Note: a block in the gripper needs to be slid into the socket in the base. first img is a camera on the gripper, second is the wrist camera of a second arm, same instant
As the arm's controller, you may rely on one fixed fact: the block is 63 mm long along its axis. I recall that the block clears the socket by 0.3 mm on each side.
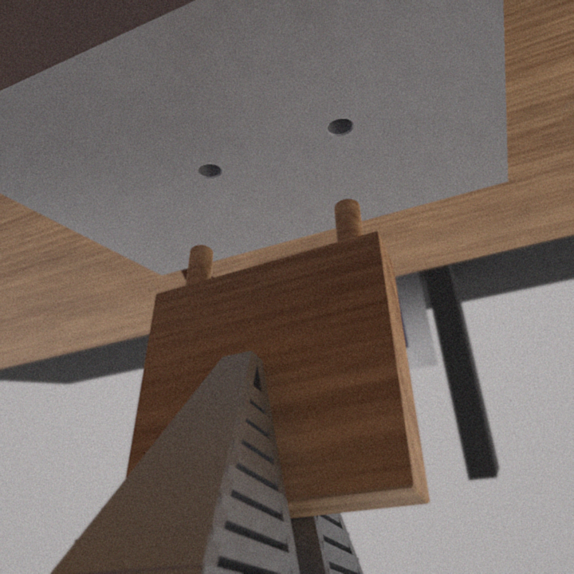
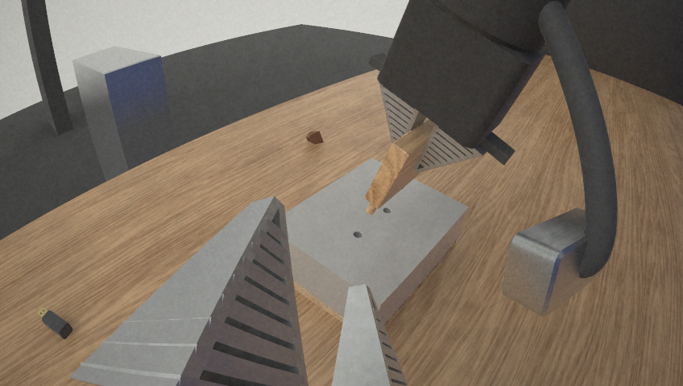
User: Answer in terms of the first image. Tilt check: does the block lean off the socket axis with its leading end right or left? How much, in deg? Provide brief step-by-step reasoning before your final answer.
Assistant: Leading end at [270, 229]
30 mm back along its center line: [269, 339]
If it were straight, that would be at [283, 352]
The difference has a component of 11.9 px left
At about 4.74 px/mm, that's 11.9 / 4.74 = 2.5 mm
Its rear end leans asin(2.5 / 30) = 5° that way, so its leading end points right
Answer: 5° right
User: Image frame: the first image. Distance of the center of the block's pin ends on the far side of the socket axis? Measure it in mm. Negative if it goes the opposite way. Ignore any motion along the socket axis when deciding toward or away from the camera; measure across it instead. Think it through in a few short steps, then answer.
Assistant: The first image: leading end at [270, 229], socket at [271, 150]
The second image: leading end at [385, 198], socket at [373, 221]
Let g be the gap along the axis, d the offset away from the first image's camera, and s the offset to the right in the first image
s ≈ -2.4 mm
In the first image it looks 18.0 mm out along the axis: 0.82 g + 0.57 d + 0.01 s = 18.0
In the second image it looks 5.7 mm across the axis (right is positive): -0.64 d - 0.77 s = 5.7
Solving: g = 26.2 mm, d = -6.0 mm
Answer: -6.0
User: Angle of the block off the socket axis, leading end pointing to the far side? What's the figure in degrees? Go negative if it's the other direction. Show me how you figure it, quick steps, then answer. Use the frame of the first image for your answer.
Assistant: If it were straight, the block would be seen about 64° from end-on
It's seen about 48° from end-on
Its rear end leans 64 - 48 = 16° to the near side, so its leading end points to the far side
Answer: 16
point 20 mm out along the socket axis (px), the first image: [279, 217]
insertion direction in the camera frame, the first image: [-0.10, -0.93, 0.34]
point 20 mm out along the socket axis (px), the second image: [376, 201]
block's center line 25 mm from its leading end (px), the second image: [399, 175]
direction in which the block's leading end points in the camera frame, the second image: [-0.28, 0.63, 0.72]
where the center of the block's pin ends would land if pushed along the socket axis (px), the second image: [380, 225]
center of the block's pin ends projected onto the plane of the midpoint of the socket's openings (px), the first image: [261, 137]
